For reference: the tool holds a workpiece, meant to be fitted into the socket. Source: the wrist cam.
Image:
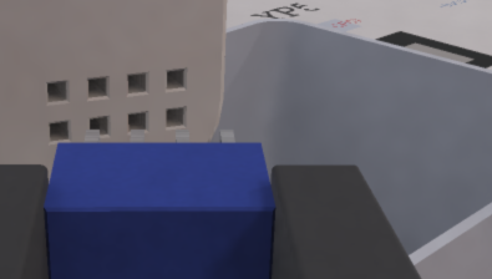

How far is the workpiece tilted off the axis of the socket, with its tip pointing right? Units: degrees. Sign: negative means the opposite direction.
19
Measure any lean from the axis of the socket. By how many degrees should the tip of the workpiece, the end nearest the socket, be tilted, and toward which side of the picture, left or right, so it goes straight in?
19° to the left
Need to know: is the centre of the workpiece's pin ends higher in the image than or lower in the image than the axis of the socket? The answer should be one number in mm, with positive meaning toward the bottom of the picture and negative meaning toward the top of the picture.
2
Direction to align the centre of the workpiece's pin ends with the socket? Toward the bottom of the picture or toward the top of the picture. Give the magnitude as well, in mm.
up, 2 mm
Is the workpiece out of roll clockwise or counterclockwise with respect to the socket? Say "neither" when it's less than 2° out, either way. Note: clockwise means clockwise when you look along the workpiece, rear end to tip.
neither
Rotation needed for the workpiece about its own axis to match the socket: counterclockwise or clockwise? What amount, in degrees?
0°
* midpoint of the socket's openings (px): [118, 106]
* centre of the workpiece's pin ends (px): [160, 156]
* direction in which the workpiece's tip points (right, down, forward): [-0.05, -0.50, 0.86]
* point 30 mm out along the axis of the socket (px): [207, 206]
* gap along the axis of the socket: 13 mm
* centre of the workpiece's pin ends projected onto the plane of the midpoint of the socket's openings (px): [126, 118]
